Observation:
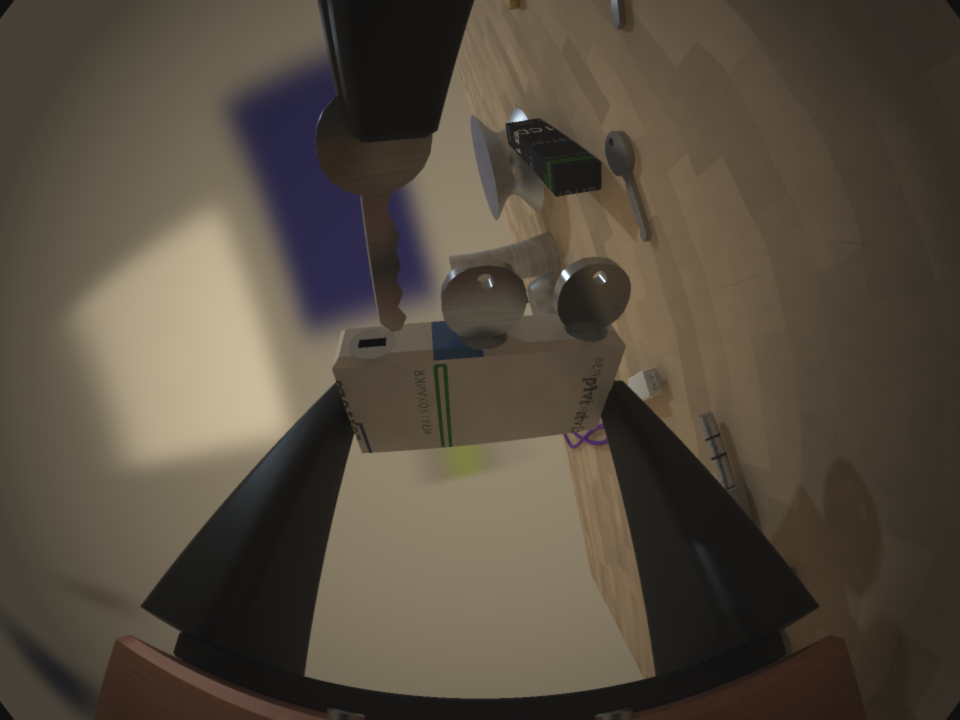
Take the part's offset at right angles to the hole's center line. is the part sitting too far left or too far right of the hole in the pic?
too far right

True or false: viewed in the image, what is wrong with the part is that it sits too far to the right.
True

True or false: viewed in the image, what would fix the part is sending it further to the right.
False

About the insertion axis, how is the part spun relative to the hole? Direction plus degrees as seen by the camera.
CCW 18°

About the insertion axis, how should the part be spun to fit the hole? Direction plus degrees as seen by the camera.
CW 18°

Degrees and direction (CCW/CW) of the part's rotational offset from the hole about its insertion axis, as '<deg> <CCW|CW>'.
18 CCW

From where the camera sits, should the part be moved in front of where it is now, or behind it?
behind

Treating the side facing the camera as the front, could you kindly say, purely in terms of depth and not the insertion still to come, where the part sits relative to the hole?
In front of it

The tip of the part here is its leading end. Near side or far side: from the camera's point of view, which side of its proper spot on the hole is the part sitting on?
Near side
